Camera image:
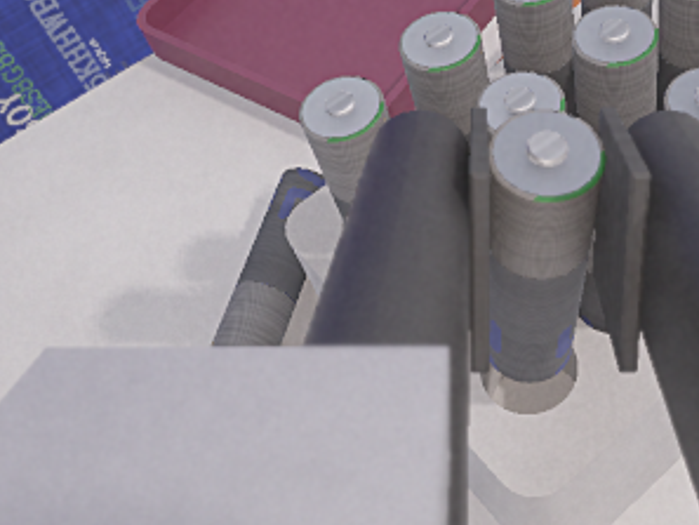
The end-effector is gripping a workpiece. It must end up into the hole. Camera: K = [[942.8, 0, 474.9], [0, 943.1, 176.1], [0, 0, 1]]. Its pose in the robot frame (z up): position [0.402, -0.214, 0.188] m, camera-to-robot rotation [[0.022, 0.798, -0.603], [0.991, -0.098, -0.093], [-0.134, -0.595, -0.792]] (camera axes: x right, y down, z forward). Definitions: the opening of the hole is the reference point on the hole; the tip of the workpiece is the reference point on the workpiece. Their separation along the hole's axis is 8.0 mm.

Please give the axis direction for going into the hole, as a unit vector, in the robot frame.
[0.00, 0.00, -1.00]

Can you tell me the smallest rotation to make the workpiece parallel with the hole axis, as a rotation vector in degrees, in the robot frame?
[8, 0, 0]

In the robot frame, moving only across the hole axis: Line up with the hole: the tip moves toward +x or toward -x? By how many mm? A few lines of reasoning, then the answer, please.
Move to the right ≈ -0.7 mm, along [-0.12, 0.99, 0.00]
Move away from the viewer ≈ -0.4 mm, along [-0.99, -0.12, 0.00]
x: -0.7 × -0.12 + -0.4 × -0.99 = 0.5 mm
Answer: +x, 0.5 mm

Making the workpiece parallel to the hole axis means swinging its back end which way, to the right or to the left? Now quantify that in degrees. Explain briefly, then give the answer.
Tip at (528, 343)
50 mm back along its center line: (546, 152)
If it were straight, that would be at (491, 154)
The difference has a component of 55.0 px to the right
At about 8.3 px/mm, that's 55.0 / 8.3 = 6.6 mm
Its back end leans asin(6.6 / 50) = 8° that way, so its tip points to the left
Answer: left, 8°

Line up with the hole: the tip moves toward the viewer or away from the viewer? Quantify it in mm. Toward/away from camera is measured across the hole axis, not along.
toward, 0.4 mm

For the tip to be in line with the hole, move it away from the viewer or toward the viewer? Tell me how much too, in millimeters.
toward, 0.4 mm

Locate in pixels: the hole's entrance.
(528, 367)

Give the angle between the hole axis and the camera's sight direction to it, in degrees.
26°

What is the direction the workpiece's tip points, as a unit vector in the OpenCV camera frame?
[0.00, 0.60, 0.80]

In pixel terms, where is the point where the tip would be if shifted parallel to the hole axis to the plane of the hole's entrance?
(532, 364)

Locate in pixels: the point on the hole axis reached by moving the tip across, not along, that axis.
(524, 346)
